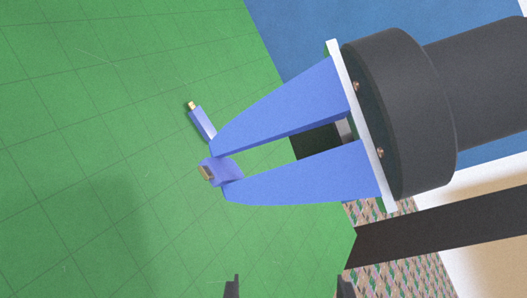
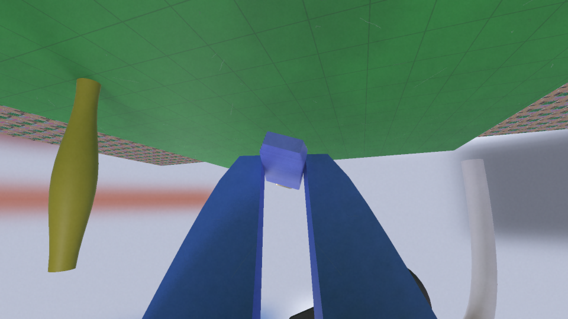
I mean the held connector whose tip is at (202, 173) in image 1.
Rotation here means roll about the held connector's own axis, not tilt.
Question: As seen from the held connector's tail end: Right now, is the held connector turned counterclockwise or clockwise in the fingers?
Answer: clockwise
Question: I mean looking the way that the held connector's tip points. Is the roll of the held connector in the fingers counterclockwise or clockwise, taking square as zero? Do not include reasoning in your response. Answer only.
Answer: clockwise
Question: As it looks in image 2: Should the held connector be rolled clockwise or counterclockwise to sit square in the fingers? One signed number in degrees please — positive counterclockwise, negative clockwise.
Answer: 18
